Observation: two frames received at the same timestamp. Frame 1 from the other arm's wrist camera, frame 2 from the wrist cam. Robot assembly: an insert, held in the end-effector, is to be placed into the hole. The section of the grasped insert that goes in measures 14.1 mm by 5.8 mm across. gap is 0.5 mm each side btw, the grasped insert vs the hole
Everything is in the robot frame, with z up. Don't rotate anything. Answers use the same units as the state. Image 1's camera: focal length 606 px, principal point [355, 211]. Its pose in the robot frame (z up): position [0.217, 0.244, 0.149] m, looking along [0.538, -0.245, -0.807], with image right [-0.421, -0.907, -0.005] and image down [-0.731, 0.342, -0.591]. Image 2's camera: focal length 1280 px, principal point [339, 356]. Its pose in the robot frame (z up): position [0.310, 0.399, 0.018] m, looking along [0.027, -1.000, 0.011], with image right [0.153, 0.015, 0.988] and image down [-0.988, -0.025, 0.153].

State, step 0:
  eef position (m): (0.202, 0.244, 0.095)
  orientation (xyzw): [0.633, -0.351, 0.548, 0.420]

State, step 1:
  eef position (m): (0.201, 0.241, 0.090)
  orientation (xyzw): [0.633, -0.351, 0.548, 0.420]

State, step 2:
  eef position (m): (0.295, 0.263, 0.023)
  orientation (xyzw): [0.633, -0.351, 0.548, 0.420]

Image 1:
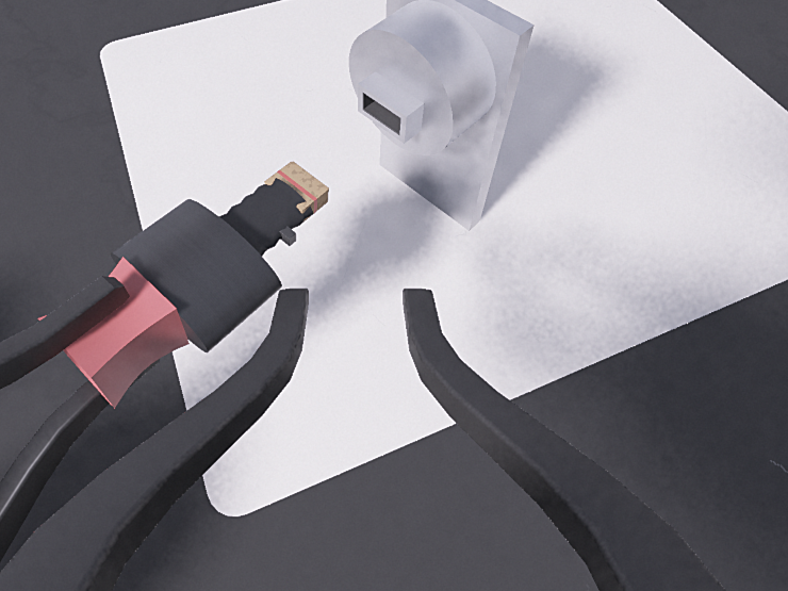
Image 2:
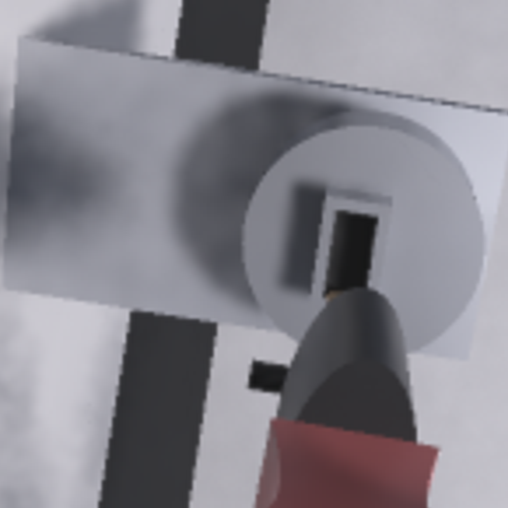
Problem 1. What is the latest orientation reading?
[0.633, -0.351, 0.548, 0.420]
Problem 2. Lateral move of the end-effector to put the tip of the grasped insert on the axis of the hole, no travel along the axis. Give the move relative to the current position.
(0.004, 0.001, 0.000)
